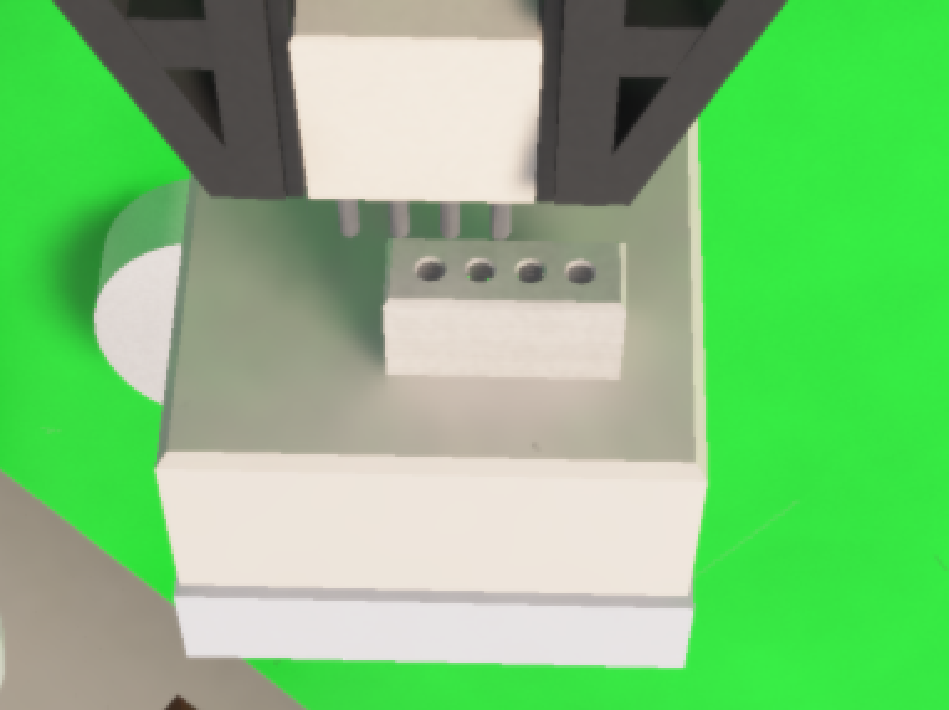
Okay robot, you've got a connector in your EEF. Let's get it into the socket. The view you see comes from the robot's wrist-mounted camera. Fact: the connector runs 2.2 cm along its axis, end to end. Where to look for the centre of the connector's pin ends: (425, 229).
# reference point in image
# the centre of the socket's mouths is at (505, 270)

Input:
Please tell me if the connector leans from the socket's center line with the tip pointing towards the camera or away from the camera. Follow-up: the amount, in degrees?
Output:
Away, 11°

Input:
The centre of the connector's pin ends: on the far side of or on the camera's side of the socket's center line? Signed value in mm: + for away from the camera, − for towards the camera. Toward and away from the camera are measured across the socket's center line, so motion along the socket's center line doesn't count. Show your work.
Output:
Tip at (425, 229), socket at (505, 270)
Gap along the axis ≈ 1.3 mm
Pushed straight in, it lands at (425, 244)
Its miss has a component of 26.5 px away from the camera
Scale that way ≈ 10.75 px/mm
Offset = 26.5 / 10.75 = 2.5 mm
Answer: +2.5

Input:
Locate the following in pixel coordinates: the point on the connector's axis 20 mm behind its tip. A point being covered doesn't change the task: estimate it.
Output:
(417, 30)

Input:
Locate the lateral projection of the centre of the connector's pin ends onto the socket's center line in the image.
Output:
(505, 256)
